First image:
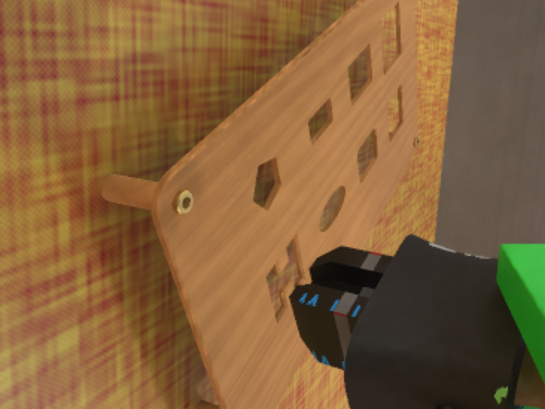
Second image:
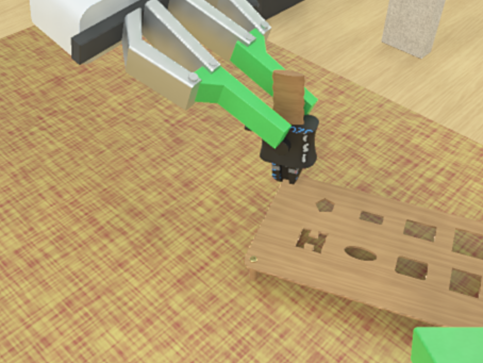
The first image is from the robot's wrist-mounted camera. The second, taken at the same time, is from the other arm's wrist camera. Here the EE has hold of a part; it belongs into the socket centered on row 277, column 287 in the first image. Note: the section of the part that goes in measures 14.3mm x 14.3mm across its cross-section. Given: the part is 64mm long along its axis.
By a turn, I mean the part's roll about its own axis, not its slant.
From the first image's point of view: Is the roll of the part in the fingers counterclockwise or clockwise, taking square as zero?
Counterclockwise
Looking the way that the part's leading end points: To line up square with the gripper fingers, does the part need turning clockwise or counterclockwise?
Clockwise
